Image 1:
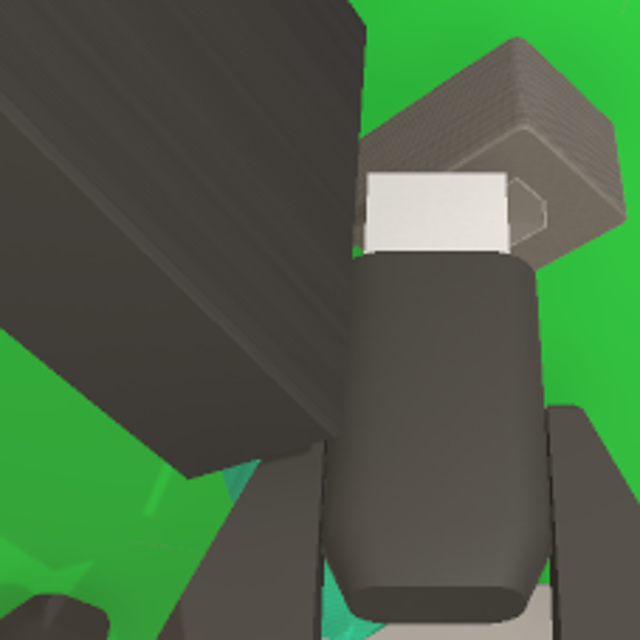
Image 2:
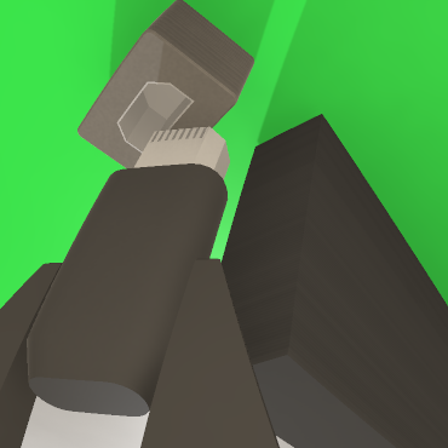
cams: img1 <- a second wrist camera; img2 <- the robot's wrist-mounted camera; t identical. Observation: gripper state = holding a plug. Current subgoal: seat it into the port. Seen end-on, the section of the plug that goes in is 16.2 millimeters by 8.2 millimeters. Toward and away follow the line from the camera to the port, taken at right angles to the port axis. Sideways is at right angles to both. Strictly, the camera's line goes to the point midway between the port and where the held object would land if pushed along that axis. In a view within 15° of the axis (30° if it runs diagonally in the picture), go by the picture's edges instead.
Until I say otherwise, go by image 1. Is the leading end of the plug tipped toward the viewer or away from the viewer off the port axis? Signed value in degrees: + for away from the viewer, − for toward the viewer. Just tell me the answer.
0
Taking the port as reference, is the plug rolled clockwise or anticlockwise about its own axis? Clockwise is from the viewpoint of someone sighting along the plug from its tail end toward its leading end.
Clockwise
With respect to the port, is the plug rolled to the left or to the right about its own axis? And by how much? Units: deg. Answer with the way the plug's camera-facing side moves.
Right, 42 deg
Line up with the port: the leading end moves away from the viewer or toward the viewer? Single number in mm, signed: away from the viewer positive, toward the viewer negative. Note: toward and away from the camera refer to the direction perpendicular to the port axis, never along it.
7
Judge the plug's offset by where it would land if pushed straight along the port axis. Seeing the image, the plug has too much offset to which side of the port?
The left
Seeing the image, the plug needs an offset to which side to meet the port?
The right
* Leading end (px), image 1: (436, 196)
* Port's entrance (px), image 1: (486, 228)
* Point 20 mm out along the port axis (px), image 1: (491, 354)
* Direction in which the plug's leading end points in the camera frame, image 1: [0.00, -0.85, 0.53]
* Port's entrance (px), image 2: (150, 116)
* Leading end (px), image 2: (186, 146)
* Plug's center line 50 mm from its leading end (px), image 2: (95, 368)
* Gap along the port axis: 1 mm
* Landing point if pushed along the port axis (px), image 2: (188, 143)
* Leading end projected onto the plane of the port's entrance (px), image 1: (436, 190)
